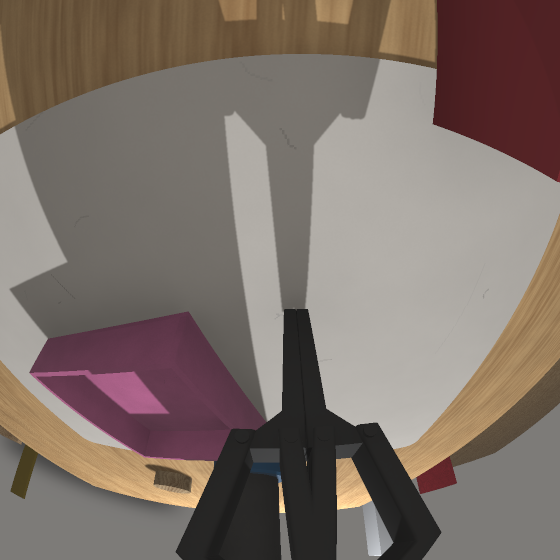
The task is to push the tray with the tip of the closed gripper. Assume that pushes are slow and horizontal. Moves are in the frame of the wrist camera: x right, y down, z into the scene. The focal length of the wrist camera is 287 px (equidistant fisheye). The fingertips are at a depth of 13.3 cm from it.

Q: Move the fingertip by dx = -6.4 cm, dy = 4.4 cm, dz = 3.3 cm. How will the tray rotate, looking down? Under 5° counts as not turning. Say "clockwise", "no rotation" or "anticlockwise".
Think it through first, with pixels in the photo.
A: The push goes from (295, 322) to (189, 382).
In the photo, it goes mostly left.
The center of mass is at (158, 402). Projected to the push's height, it's at (159, 398).
The push's line passes through the center of mass.
Pushing left, through the center of mass, slides it with almost no turn.
Answer: no rotation

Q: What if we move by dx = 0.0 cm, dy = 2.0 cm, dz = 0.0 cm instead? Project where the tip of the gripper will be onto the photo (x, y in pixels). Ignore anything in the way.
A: (294, 362)

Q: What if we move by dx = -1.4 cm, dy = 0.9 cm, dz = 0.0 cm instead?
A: (264, 341)
